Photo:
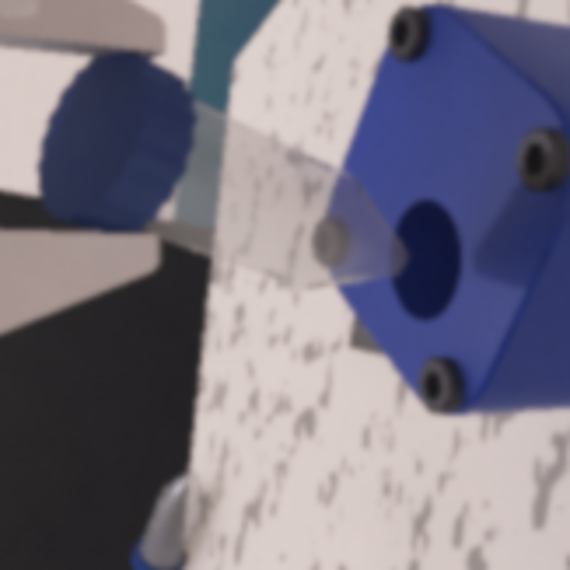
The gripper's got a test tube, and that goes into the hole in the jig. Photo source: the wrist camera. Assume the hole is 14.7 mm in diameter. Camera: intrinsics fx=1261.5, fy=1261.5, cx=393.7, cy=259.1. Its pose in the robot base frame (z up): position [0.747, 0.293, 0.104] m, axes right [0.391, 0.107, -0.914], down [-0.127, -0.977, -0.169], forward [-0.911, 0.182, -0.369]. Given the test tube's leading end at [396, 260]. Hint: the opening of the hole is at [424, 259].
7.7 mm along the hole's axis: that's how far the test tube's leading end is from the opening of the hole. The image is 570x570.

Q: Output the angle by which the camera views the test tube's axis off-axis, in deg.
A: 47 degrees

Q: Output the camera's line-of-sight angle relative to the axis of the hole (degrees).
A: 54 degrees

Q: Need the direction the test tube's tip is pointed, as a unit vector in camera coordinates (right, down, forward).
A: [0.67, 0.28, 0.69]

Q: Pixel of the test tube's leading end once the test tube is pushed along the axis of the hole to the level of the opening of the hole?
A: [450, 261]

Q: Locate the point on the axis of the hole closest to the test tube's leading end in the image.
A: [371, 258]

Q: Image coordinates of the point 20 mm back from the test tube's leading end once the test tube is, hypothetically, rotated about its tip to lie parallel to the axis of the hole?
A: [238, 256]

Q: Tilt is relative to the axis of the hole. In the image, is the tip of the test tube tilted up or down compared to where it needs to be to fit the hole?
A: down

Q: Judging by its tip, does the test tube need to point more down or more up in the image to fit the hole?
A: up

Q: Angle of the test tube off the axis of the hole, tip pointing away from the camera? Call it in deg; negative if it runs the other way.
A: 11

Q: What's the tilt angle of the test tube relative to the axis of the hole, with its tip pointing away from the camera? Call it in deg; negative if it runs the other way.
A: 11

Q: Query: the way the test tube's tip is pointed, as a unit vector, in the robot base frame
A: [-0.40, -0.08, -0.91]

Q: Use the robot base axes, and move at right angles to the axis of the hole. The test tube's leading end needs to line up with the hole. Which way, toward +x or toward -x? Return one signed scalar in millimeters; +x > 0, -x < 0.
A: -5.0

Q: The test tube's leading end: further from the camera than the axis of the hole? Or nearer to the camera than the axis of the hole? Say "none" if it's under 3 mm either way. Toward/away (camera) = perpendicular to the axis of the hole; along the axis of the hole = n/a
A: nearer

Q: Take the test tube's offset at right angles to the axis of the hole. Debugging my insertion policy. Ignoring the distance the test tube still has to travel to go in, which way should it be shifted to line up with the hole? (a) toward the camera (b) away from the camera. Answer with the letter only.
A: b

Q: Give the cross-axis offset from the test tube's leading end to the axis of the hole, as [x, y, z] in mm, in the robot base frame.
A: [-5.0, 0.7, 1.2]

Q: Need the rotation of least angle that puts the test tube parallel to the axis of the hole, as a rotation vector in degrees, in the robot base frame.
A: [13, -12, -5]
